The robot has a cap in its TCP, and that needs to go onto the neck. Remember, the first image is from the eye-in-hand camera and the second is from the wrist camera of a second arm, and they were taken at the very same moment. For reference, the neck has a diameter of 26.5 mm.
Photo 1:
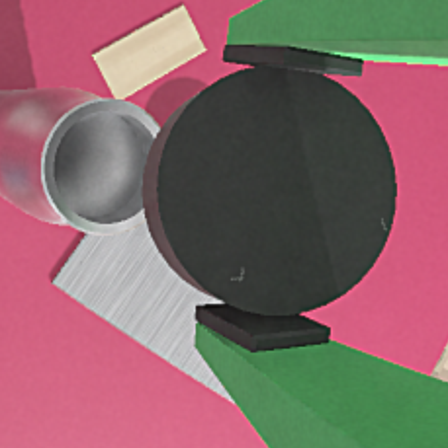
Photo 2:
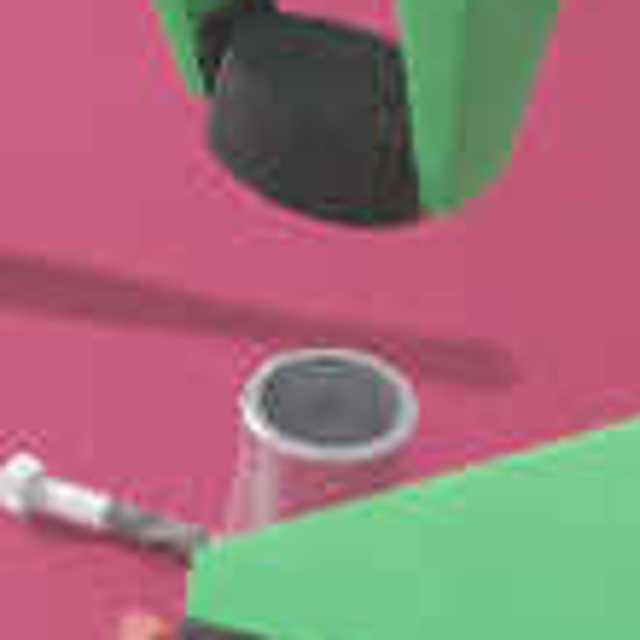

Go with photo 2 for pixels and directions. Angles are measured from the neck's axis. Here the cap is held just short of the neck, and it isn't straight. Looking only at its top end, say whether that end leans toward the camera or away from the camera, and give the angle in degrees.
Away from the camera, 6°
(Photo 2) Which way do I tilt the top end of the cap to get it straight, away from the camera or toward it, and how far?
Toward the camera, 6 degrees
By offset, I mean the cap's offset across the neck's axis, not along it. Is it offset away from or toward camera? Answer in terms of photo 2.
Toward
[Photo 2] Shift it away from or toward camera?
Away
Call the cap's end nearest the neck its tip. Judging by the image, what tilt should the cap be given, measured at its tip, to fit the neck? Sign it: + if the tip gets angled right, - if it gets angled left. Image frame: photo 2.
13°
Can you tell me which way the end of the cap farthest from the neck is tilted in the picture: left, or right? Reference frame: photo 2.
Right
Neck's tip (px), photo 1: [108, 167]
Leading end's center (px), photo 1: [254, 191]
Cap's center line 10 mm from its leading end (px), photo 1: [276, 190]
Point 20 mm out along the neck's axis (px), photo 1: [145, 177]
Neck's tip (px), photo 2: [330, 401]
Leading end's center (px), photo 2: [321, 161]
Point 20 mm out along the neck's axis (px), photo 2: [339, 294]
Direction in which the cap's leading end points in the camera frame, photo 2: [-0.33, 0.74, 0.59]
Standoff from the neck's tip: 45.4 mm
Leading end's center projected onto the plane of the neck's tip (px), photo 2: [303, 422]
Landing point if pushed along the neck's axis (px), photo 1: [141, 167]
